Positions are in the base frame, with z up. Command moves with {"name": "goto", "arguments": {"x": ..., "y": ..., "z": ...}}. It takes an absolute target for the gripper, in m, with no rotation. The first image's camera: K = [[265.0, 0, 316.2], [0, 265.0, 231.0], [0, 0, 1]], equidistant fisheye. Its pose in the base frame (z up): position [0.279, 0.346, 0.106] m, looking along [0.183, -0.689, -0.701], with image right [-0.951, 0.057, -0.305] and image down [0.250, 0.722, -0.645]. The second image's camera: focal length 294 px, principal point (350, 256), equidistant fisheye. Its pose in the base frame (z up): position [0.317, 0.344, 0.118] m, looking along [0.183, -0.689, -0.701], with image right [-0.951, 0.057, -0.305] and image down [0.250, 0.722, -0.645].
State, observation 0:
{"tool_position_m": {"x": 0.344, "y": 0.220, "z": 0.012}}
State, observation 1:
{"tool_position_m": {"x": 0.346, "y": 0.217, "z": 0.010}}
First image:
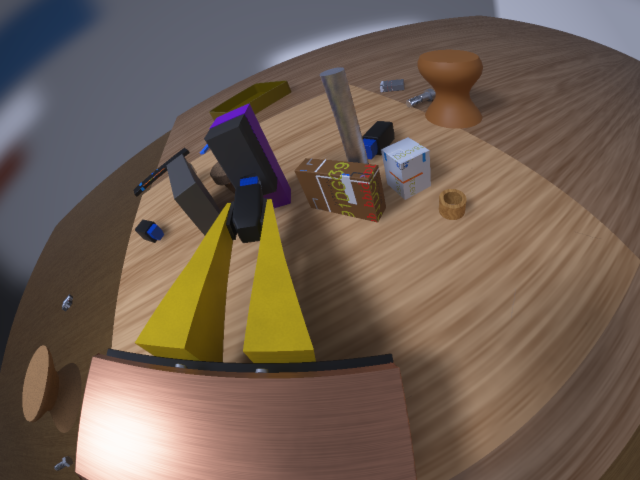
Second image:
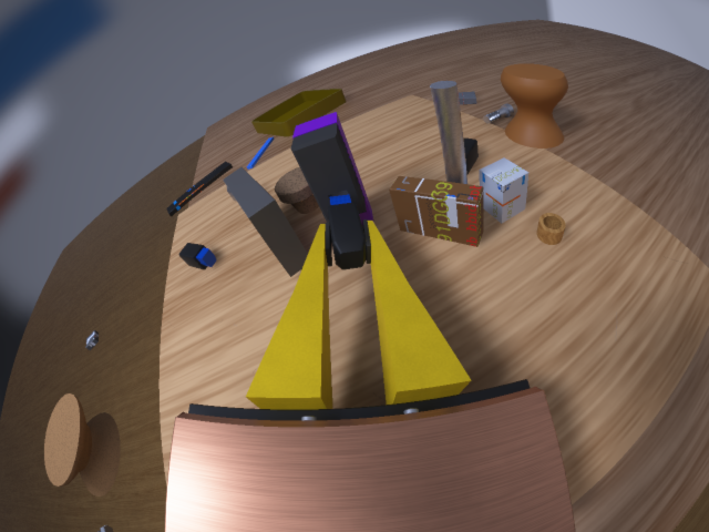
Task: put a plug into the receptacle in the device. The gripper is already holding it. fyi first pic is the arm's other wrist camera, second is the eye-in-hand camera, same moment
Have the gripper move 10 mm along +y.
{"name": "goto", "arguments": {"x": 0.346, "y": 0.227, "z": 0.010}}

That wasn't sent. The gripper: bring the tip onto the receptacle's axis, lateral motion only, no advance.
{"name": "goto", "arguments": {"x": 0.345, "y": 0.217, "z": 0.011}}
